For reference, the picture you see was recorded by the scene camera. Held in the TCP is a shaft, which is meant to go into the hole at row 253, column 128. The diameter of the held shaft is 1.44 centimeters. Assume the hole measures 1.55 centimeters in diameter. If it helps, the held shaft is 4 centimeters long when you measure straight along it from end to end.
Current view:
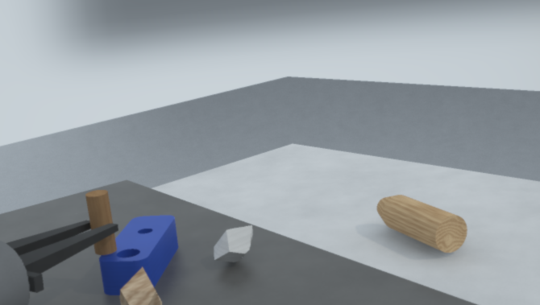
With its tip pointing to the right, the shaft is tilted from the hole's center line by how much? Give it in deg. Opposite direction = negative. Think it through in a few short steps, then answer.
Tip at (106, 250)
30 mm back along its center line: (99, 207)
If it were straight, that would be at (99, 207)
The difference has a component of 0.4 px to the left
At about 1.57 px/mm, that's 0.4 / 1.57 = 0.3 mm
Its back end leans asin(0.3 / 30) = 1° that way, so its tip points to the right
Answer: 1
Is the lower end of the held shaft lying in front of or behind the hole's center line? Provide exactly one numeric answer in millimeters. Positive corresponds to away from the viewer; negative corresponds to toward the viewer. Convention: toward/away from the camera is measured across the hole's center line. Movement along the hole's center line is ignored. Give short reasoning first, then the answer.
Tip at (106, 250), hole at (128, 253)
Gap along the axis ≈ 2.1 mm
Pushed straight in, it lands at (106, 253)
Its miss has a component of 3.0 px away from the viewer
Scale that way ≈ 0.53 px/mm
Offset = 3.0 / 0.53 = 5.7 mm
Answer: 5.7
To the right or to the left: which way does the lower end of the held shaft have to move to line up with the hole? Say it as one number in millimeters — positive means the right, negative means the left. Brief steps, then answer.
Tip at (106, 250), hole at (128, 253)
Gap along the axis ≈ 2.1 mm
Pushed straight in, it lands at (106, 253)
Its miss has a component of 21.7 px to the left
Scale that way ≈ 1.54 px/mm
Offset = 21.7 / 1.54 = 14.1 mm
Answer: 14.1
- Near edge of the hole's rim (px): (129, 257)
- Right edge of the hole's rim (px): (140, 251)
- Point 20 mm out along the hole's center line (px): (124, 224)
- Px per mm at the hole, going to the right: 1.5
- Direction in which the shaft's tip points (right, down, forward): [0.12, 0.96, 0.27]
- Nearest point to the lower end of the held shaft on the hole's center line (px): (127, 250)
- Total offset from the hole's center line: 15.1 mm
